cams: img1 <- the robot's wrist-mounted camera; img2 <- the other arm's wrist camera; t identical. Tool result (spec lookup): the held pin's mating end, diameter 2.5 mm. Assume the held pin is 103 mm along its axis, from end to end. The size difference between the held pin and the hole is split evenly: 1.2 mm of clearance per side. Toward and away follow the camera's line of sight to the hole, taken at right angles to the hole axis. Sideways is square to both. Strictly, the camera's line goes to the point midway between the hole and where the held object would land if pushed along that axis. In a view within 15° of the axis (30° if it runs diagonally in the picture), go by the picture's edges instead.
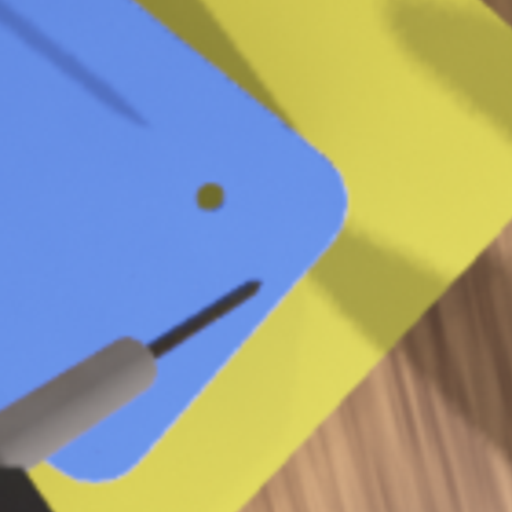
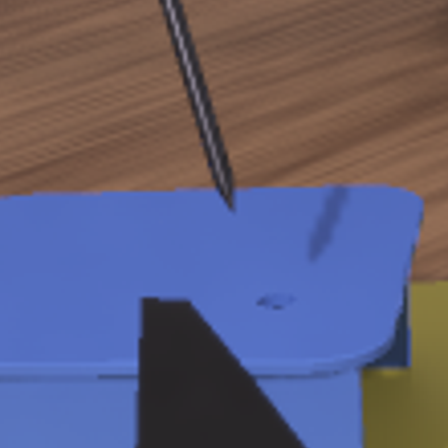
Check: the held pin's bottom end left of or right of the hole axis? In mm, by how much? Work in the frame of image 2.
left, 4 mm
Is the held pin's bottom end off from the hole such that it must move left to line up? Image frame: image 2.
no
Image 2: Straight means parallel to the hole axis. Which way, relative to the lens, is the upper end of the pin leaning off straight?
Away from the lens
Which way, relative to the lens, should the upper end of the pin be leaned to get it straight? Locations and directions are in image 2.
Toward the lens
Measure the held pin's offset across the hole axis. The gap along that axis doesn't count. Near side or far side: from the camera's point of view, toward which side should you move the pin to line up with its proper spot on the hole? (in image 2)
Far side
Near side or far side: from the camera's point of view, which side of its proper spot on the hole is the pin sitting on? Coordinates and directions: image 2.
Near side
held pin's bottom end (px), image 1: (261, 281)
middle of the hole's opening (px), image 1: (210, 197)
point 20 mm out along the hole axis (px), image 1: (222, 236)
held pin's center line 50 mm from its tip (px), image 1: (95, 388)
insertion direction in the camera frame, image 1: [0.01, -0.50, 0.87]
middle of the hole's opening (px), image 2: (276, 300)
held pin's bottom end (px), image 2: (233, 212)
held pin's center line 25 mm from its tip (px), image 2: (175, 18)
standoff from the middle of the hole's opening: 15 mm
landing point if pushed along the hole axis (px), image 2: (242, 331)
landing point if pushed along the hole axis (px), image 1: (250, 249)
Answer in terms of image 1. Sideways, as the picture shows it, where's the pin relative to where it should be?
Too far right
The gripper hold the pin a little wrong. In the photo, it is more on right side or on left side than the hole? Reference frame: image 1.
Right side
